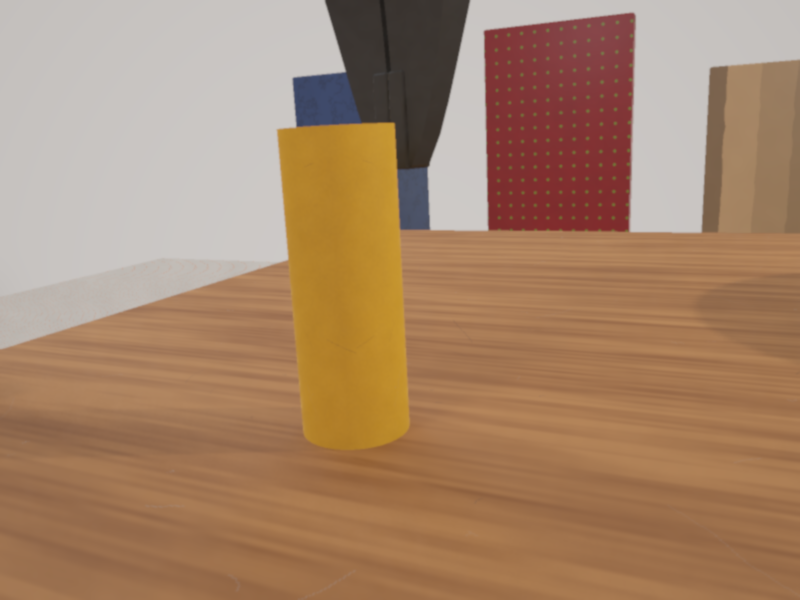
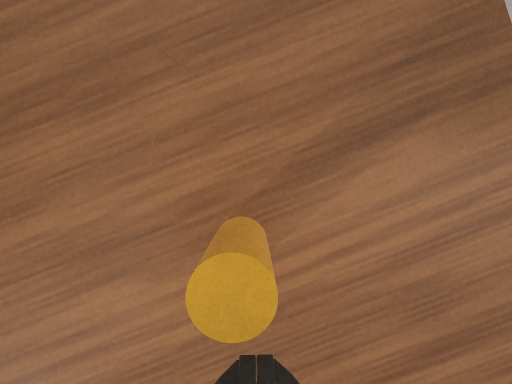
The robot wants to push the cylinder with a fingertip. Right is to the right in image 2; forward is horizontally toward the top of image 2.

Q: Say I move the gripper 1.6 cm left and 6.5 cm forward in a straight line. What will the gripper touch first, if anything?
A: The cylinder
